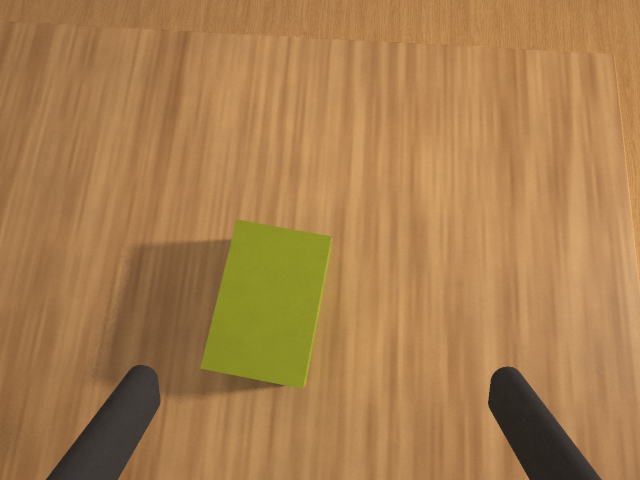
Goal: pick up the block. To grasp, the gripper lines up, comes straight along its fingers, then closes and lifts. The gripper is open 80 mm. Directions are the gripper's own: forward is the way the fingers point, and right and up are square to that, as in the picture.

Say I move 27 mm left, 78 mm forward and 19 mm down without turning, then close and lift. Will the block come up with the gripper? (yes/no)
yes
